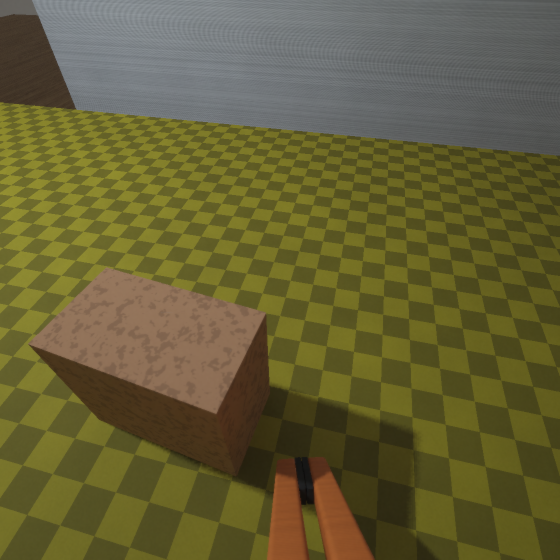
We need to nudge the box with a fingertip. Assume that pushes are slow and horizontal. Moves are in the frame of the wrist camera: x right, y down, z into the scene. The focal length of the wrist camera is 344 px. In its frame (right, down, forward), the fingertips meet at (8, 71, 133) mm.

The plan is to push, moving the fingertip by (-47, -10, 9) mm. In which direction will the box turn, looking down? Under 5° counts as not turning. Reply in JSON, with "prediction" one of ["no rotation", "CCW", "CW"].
{"prediction": "CW"}

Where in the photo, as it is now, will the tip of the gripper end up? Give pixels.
(186, 428)

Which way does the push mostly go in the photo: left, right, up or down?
left

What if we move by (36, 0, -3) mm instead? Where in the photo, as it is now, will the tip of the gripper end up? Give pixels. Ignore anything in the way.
(395, 468)

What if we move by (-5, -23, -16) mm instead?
(288, 421)

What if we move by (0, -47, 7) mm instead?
(300, 338)

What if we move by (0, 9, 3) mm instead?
(300, 484)

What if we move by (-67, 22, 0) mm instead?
(128, 521)
